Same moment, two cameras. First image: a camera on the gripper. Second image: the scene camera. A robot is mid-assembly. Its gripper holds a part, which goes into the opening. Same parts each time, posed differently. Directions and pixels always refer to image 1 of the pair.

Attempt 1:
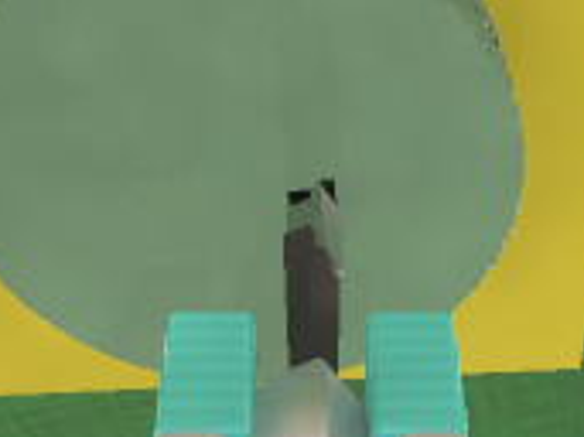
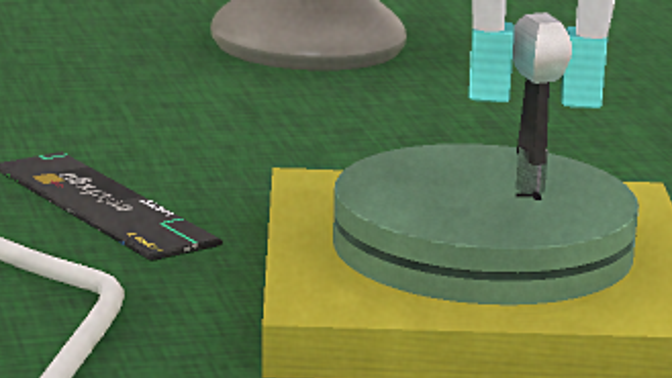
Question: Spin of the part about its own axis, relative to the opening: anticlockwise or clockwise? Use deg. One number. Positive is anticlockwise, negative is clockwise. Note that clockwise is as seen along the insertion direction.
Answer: 24
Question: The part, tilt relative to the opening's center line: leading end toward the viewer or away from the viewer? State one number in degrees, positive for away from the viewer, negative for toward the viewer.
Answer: -4
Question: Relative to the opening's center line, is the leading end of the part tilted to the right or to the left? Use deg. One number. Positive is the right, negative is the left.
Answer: 0
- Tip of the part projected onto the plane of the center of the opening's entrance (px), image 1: (311, 199)

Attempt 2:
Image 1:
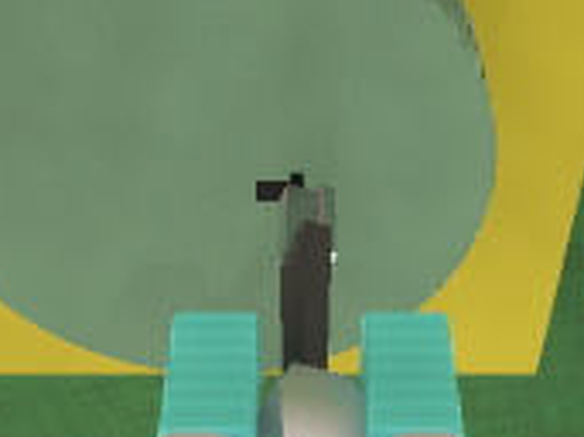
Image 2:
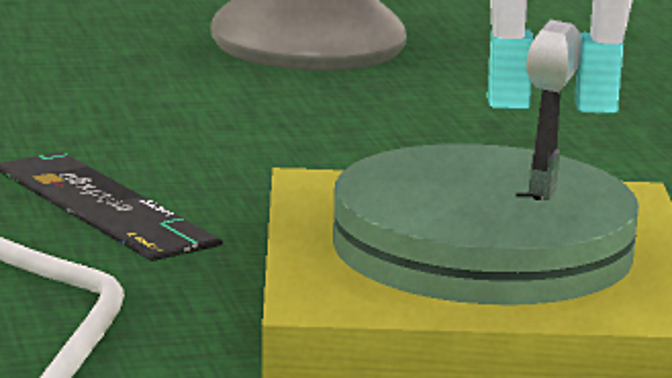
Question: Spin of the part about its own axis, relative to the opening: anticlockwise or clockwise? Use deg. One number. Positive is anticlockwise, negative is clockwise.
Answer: -23
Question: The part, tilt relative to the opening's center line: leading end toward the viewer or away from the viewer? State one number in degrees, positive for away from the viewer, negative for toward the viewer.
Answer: -7
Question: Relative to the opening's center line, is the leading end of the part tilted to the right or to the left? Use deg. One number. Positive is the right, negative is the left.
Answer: 0
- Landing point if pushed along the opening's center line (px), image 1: (305, 193)

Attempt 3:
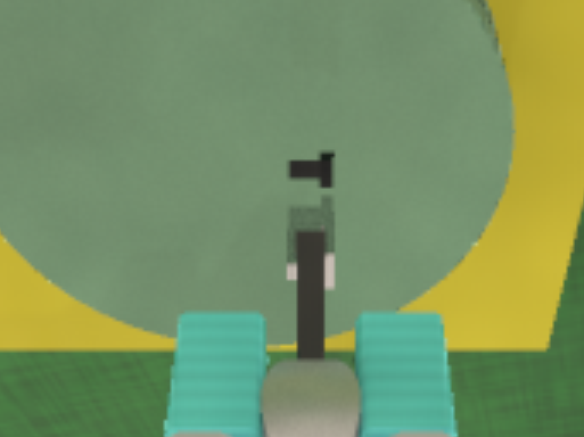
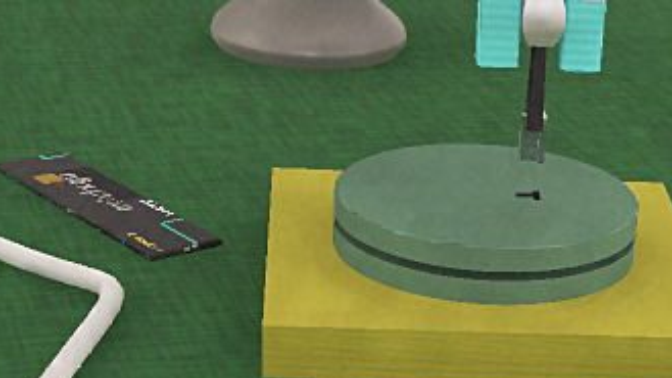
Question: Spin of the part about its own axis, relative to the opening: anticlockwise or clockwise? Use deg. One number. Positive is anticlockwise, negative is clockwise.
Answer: 0
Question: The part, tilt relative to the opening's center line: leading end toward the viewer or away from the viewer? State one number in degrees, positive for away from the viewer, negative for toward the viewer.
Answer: 0
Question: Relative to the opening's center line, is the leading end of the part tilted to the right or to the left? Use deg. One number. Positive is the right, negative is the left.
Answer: 0
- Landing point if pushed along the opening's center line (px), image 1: (310, 169)
